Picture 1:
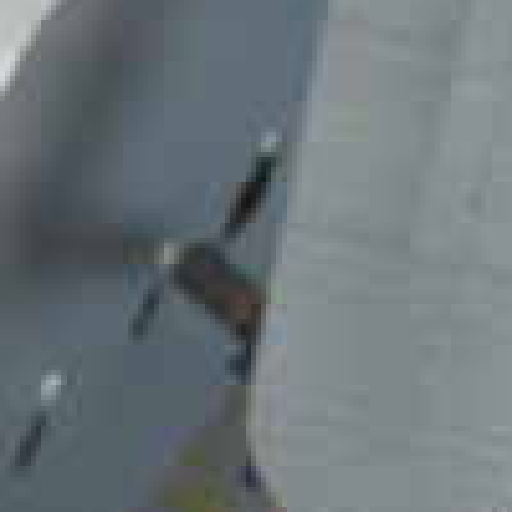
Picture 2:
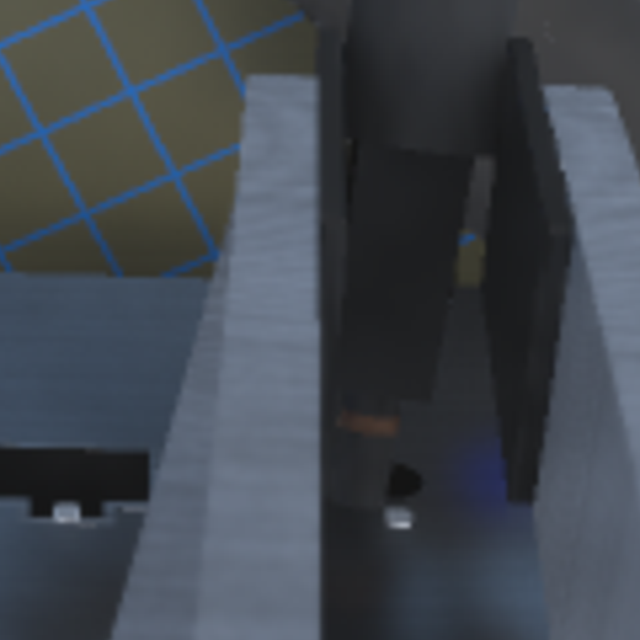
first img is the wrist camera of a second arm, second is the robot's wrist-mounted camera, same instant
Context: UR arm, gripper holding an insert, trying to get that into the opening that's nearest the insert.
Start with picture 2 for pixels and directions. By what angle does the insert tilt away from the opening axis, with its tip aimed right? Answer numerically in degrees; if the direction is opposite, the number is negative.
-3.0
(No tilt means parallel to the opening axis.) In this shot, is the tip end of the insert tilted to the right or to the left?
It's tilted to the left.
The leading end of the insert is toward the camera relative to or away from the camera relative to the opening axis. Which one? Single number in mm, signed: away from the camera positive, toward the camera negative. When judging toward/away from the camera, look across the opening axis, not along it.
-5
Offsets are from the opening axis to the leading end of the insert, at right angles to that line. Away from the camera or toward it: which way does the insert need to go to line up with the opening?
away
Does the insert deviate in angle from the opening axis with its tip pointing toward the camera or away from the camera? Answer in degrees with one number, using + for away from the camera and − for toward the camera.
-19.2
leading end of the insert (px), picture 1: (184, 257)
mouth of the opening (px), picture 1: (147, 312)
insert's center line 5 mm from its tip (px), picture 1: (231, 297)
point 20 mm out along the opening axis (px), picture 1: (382, 406)
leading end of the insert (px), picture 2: (356, 502)
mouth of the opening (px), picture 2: (389, 480)
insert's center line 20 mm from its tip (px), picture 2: (399, 234)
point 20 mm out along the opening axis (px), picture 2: (415, 242)
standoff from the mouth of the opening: 1 mm
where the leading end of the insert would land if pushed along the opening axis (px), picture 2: (355, 510)
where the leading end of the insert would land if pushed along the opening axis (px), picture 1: (175, 253)
